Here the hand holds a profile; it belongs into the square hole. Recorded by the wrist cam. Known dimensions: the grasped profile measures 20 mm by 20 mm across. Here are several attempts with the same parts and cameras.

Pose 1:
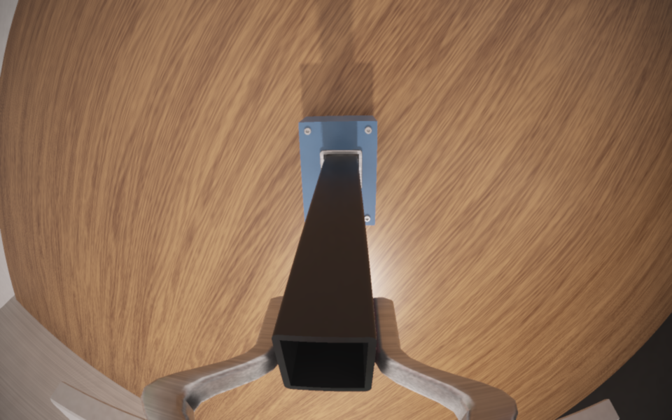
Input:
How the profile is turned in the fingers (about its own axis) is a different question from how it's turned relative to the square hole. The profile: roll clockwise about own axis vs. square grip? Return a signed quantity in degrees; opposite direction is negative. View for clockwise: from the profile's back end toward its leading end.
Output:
0
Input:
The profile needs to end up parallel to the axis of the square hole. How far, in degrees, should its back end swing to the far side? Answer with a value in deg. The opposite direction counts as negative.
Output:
0
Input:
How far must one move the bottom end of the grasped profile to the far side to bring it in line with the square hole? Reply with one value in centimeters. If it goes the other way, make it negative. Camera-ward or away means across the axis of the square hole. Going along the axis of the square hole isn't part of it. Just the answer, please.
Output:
0.00

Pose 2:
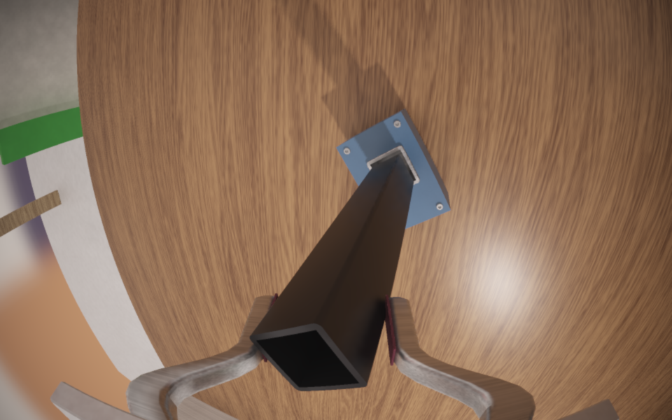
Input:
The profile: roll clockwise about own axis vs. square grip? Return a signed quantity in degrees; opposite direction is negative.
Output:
-31
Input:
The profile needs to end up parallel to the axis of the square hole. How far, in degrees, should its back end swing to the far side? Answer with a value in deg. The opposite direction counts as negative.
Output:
0
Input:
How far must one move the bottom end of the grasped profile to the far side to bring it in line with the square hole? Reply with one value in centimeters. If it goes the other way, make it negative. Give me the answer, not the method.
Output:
-0.04

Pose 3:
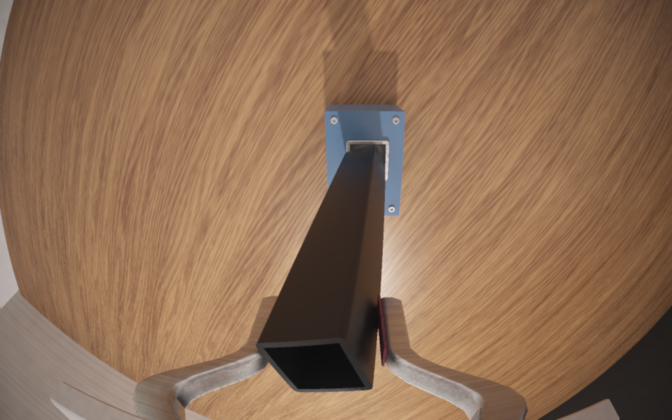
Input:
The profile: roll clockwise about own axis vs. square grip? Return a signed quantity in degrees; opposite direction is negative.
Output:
-19
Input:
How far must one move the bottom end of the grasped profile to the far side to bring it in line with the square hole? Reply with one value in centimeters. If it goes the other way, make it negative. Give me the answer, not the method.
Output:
-0.03

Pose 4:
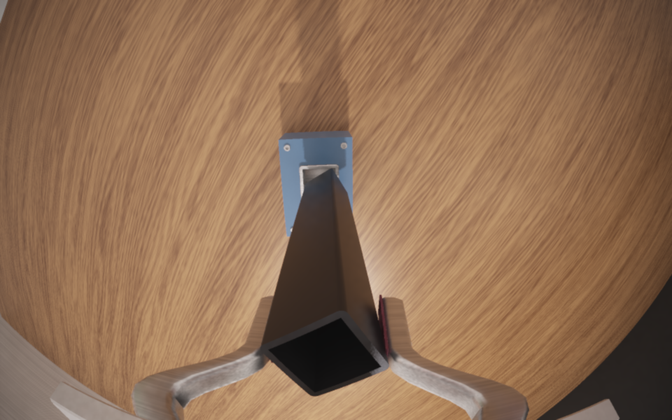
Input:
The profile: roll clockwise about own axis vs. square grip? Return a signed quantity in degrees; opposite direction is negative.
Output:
-30
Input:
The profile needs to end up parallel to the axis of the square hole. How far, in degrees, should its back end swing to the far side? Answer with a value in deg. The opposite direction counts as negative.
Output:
4
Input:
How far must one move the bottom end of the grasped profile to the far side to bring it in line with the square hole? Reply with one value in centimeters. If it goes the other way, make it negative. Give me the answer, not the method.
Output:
0.03

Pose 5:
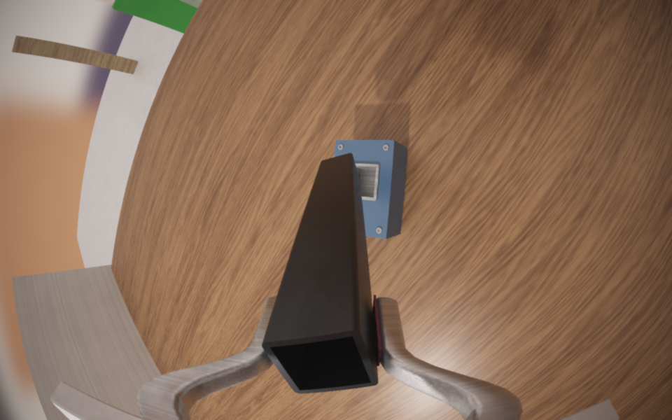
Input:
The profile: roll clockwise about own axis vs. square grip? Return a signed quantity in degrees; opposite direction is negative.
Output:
-15
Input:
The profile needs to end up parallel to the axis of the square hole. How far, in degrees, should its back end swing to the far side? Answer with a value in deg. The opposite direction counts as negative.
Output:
31
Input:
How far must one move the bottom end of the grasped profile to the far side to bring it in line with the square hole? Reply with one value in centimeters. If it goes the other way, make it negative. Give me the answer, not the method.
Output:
0.18

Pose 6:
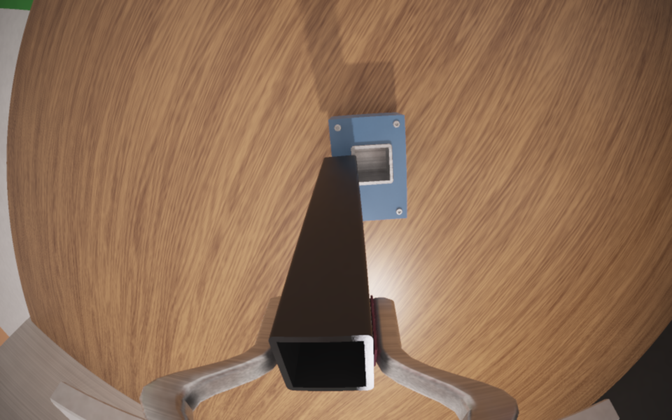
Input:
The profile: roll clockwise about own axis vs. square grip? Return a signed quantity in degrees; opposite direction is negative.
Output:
-4
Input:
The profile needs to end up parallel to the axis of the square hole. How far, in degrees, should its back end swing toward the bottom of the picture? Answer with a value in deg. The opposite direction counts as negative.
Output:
-3
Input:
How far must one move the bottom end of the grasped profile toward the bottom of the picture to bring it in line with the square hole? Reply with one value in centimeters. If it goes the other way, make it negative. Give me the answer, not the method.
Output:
-0.30

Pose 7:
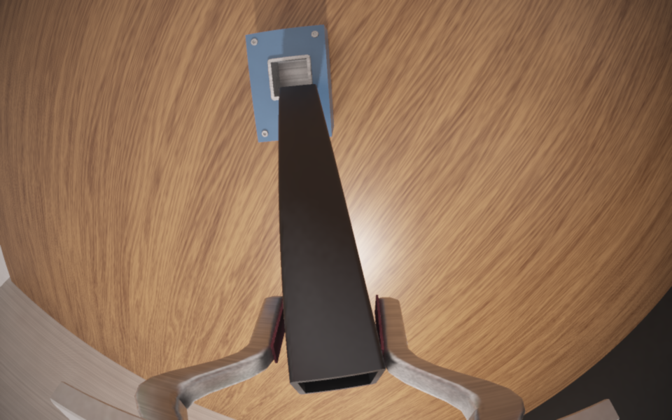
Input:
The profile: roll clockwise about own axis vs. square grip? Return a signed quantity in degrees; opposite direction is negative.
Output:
2
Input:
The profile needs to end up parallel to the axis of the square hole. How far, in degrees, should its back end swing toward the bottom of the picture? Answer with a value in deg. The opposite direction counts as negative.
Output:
-19
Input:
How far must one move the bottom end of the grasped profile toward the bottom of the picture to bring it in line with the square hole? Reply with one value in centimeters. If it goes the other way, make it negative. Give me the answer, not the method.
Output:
-1.31

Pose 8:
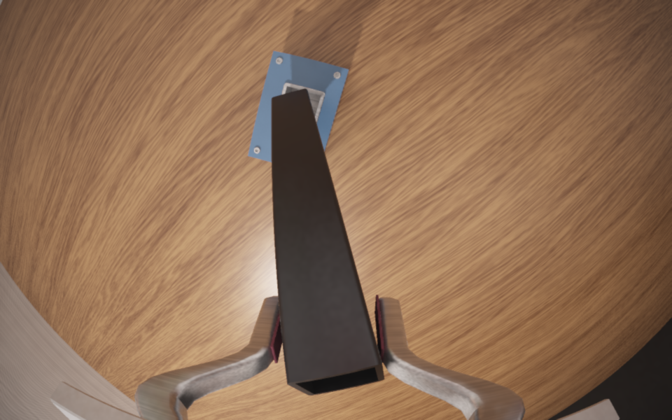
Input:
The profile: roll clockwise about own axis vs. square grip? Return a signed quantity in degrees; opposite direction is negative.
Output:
-8
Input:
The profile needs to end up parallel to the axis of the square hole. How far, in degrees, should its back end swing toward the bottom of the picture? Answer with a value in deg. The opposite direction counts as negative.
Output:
-22
